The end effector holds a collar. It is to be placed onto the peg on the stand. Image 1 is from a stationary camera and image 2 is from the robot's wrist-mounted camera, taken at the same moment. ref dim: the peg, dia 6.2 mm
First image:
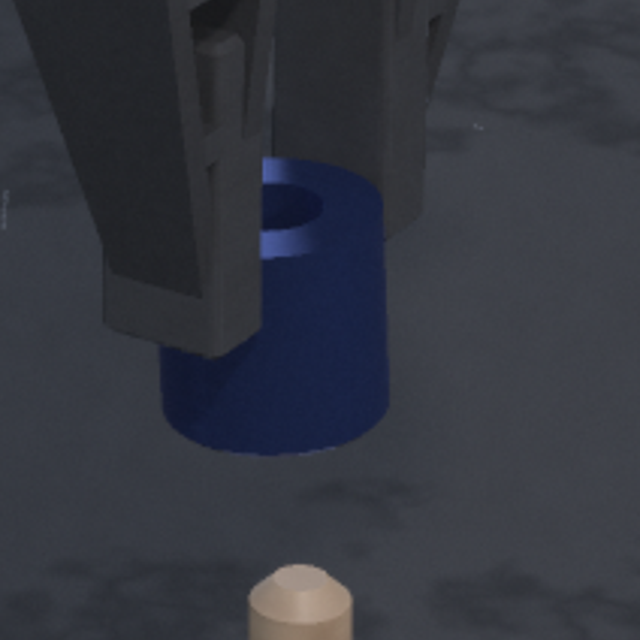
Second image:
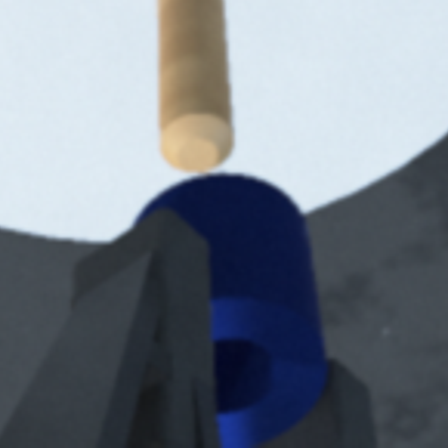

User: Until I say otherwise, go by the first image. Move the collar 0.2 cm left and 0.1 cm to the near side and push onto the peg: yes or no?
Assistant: No. That move goes the wrong way. Swing the collar's tail end 3° right, pivoting on its leading end. Move the collar 0.2 cm right and 0.1 cm to the near side. Then push it straight on.
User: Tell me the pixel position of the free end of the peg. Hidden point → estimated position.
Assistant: [300, 577]
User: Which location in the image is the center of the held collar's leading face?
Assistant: [275, 406]
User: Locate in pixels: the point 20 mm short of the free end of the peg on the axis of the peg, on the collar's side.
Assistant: [303, 284]
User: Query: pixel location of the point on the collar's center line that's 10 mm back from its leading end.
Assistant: [269, 257]
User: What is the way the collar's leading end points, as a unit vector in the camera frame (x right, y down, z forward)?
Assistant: [0.08, 0.92, 0.39]
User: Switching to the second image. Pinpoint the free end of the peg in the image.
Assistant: [197, 155]
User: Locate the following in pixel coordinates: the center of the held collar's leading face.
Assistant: [218, 243]
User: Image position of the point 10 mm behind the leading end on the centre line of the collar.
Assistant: [224, 340]
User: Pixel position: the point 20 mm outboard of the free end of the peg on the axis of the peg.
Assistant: [205, 343]
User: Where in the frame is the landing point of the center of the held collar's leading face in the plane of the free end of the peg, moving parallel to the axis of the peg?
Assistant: [212, 142]
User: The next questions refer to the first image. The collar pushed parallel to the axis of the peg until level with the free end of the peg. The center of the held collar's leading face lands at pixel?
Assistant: [274, 571]
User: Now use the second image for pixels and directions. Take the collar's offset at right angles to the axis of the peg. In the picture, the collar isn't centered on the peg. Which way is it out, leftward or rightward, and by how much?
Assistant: Rightward, 1 mm
